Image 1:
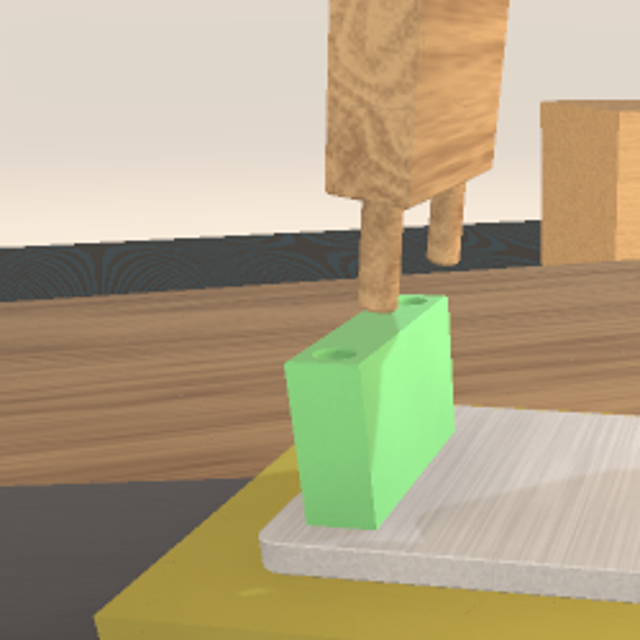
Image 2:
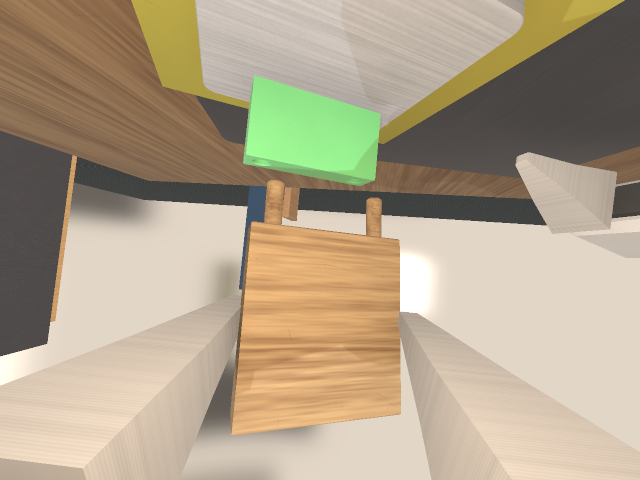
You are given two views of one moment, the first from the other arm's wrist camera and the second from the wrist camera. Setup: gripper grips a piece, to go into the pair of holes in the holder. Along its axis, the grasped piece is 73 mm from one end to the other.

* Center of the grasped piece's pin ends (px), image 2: (328,191)
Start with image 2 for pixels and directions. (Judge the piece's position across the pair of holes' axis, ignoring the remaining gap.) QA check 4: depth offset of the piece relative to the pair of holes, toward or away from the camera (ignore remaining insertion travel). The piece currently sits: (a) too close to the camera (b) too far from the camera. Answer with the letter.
a
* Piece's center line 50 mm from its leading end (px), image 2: (322,336)
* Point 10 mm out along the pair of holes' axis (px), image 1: (369,264)
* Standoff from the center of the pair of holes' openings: 8 mm
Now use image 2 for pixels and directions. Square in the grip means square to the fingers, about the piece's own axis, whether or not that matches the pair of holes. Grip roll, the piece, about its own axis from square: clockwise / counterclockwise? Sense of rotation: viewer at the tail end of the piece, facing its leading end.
Clockwise
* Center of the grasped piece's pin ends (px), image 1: (413,283)
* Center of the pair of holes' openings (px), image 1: (375,324)
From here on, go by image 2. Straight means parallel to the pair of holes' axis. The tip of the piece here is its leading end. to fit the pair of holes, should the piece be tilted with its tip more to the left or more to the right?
right
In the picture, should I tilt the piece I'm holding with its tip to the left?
No
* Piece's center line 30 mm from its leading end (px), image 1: (427,77)
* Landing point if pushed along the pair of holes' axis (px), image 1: (416,333)
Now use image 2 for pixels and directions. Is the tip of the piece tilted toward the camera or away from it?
away
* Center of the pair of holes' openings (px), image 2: (310,172)
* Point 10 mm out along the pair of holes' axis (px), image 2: (308,198)
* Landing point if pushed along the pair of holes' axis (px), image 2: (330,169)
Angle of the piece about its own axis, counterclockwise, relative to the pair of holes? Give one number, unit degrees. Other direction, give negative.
1.0
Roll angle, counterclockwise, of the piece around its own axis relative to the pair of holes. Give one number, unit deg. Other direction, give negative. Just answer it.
1.0
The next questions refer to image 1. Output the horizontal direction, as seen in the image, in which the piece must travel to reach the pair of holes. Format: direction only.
left
